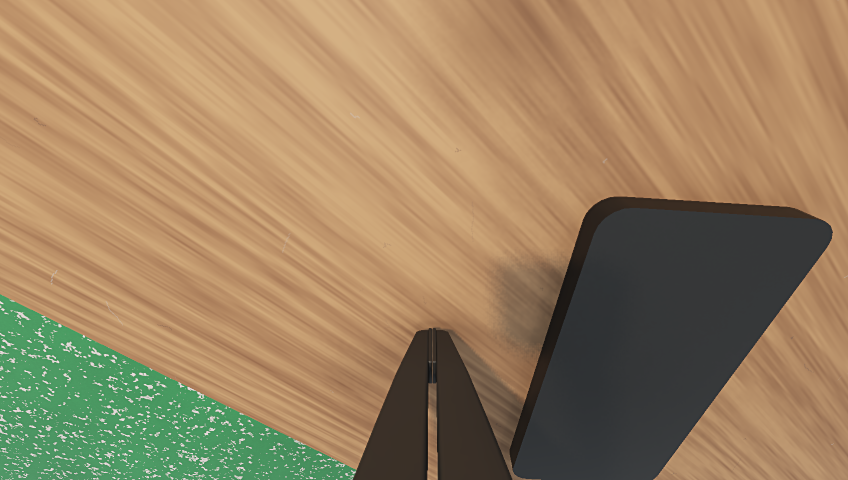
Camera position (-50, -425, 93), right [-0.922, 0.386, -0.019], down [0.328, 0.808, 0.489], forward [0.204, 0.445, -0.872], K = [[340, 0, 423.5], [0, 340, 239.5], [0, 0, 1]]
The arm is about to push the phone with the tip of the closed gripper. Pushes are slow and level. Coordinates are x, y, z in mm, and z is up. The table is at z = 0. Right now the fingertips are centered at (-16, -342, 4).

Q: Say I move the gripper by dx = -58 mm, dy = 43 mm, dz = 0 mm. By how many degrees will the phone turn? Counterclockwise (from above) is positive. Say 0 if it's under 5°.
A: 0

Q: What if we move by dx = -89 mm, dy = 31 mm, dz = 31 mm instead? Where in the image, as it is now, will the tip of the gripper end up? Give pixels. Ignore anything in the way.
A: (789, 414)
